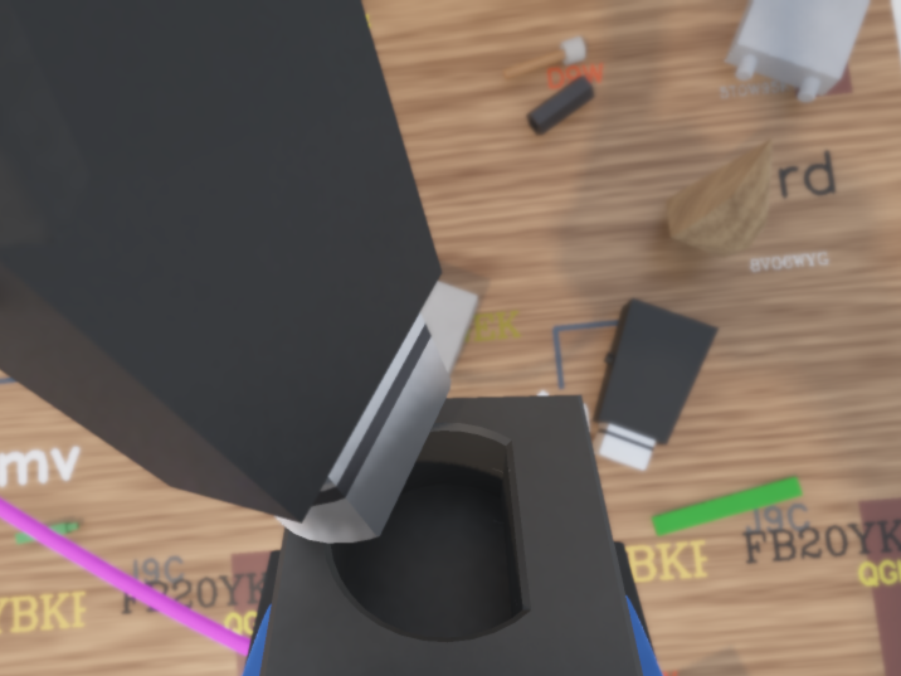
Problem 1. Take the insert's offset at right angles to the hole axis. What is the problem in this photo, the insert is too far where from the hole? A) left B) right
A
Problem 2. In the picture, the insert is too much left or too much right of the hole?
Too much left
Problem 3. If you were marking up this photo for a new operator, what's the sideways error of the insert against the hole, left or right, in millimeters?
Left, 9.4 mm
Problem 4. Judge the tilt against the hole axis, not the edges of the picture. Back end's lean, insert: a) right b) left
b
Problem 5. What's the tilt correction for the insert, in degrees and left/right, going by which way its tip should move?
16.6° left
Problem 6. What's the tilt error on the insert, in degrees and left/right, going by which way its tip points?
16.6° right
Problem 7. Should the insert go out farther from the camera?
No
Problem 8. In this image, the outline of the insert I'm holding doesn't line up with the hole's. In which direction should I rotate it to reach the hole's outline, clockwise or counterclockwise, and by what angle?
Counterclockwise, 24.4°.
